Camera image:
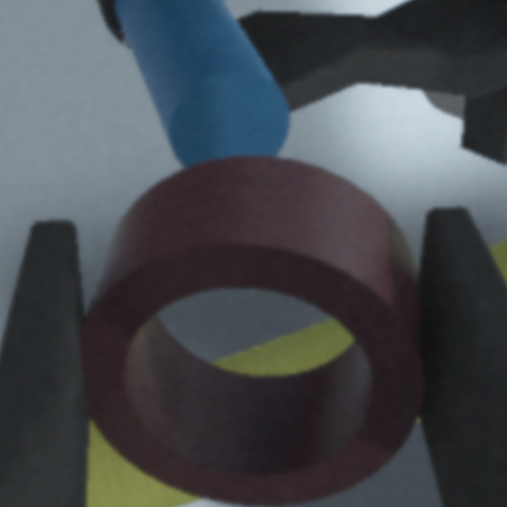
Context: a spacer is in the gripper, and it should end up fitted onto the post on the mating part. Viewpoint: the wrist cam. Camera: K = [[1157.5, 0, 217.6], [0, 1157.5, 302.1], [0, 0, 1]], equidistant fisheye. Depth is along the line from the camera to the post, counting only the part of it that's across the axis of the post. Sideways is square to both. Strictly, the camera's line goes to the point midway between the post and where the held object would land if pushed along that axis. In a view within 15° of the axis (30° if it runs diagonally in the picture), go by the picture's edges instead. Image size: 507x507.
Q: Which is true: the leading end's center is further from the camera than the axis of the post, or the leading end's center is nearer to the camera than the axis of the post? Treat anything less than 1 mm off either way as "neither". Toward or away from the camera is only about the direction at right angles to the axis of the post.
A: further

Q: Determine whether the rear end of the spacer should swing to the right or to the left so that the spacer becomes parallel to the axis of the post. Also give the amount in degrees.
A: 18° right

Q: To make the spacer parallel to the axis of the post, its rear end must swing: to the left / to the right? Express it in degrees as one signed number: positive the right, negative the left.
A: 18

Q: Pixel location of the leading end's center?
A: (260, 290)

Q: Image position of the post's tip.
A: (230, 128)

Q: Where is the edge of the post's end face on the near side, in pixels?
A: (207, 78)

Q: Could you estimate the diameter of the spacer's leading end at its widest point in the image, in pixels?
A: 314

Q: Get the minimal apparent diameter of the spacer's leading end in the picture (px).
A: 251

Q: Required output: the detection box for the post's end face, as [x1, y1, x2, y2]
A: [169, 71, 289, 182]

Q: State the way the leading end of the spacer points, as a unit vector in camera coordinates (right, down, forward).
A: [0.11, -0.61, 0.79]

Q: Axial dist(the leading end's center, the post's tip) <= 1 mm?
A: no

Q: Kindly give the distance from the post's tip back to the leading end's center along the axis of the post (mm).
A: 15

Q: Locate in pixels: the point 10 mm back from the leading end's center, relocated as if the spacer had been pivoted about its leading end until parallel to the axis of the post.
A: (285, 347)

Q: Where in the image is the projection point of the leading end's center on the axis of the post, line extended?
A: (265, 197)

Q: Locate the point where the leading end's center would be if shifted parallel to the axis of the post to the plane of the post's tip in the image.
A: (227, 215)
